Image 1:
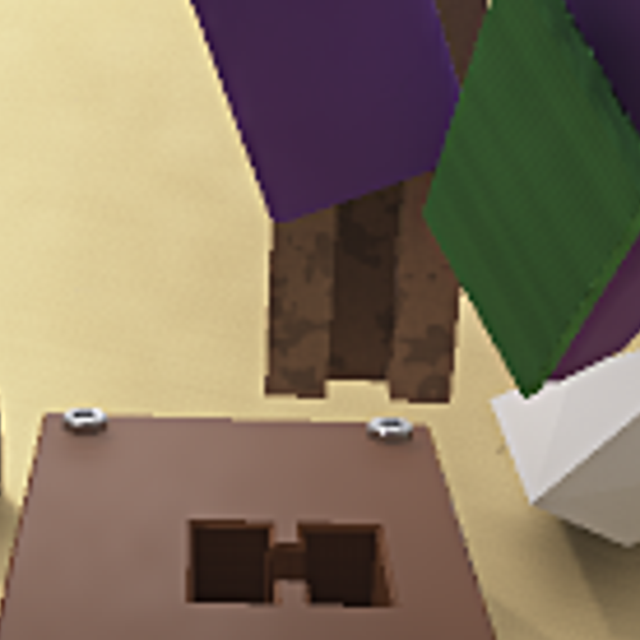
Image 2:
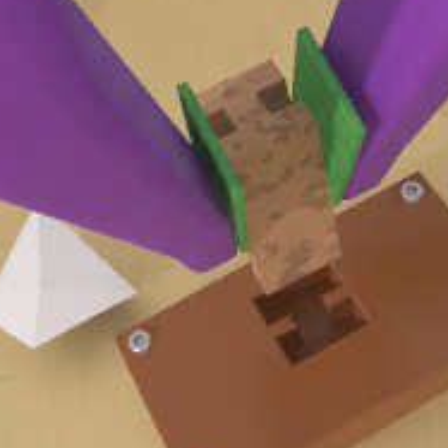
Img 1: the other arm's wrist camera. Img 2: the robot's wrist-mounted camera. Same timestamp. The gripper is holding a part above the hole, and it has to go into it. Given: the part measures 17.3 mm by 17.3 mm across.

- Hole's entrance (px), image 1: [289, 561]
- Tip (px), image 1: [354, 371]
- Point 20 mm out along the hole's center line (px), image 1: [299, 373]
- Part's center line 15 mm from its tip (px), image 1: [364, 215]
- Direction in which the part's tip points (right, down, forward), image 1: [-0.04, 0.88, 0.48]
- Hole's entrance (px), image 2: [309, 309]
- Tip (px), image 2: [286, 245]
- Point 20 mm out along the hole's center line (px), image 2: [297, 265]
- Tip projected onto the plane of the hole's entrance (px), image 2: [299, 291]
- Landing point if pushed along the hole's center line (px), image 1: [341, 563]
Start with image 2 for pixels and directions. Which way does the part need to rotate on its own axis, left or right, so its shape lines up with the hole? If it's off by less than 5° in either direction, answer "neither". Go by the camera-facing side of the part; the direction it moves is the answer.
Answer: neither
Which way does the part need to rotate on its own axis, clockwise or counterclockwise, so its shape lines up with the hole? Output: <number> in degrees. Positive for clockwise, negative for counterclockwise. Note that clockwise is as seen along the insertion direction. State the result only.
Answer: -2.1
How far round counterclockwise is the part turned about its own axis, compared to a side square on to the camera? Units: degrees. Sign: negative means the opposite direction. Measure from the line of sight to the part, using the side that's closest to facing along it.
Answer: 12.2
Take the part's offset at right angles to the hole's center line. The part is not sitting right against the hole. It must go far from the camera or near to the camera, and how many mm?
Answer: Near to the camera, by 5 mm.
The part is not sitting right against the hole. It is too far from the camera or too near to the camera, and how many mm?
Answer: Too far from the camera, by 5 mm.
